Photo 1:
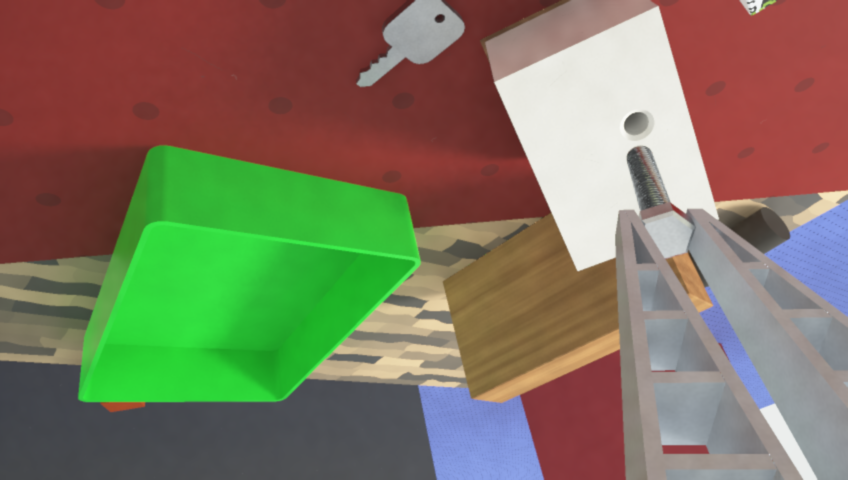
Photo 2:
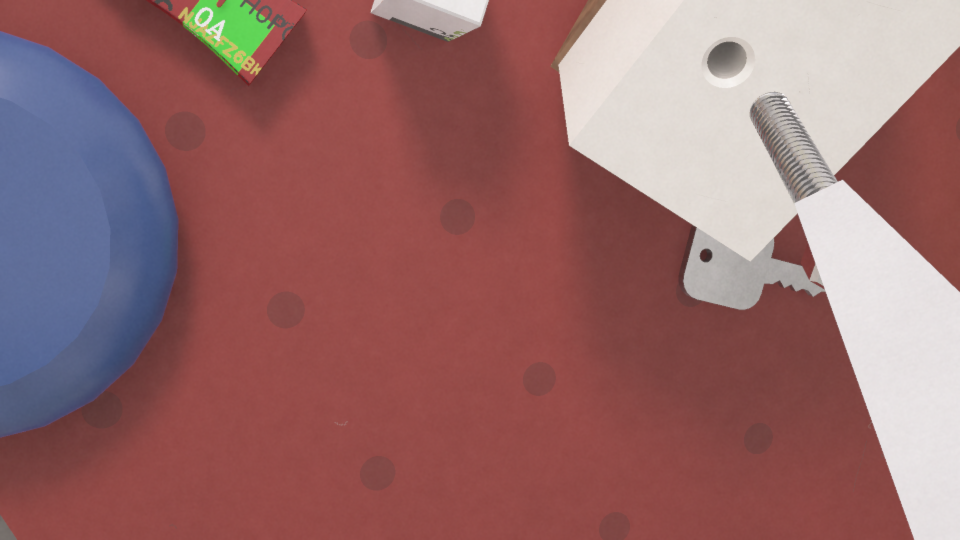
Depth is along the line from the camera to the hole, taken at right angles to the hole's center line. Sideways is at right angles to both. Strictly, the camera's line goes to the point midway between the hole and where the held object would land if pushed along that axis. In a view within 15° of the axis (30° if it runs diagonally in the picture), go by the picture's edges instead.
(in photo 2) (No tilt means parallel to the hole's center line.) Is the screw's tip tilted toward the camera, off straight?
Yes.
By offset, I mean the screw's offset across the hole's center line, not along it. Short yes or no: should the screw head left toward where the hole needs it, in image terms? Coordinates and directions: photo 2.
Yes
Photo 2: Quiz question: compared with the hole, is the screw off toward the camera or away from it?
Away from it
